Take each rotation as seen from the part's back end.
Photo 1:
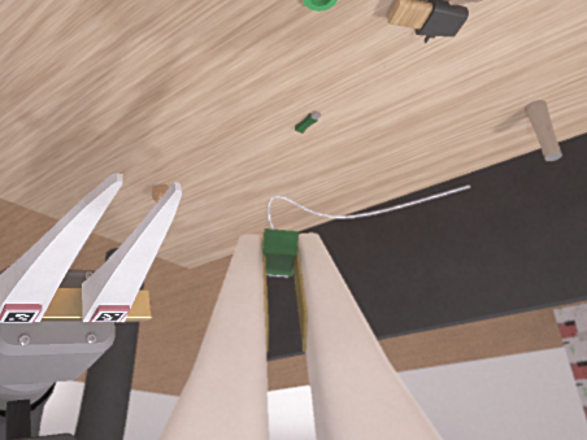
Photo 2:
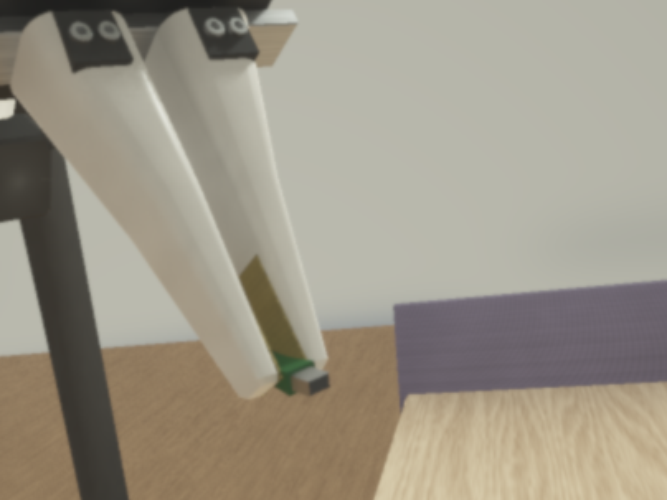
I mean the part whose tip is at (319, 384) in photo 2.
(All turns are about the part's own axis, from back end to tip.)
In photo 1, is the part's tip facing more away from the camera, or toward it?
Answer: Away
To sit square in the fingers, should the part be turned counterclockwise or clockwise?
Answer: Counterclockwise
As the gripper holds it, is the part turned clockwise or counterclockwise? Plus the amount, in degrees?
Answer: Clockwise, 5.9°
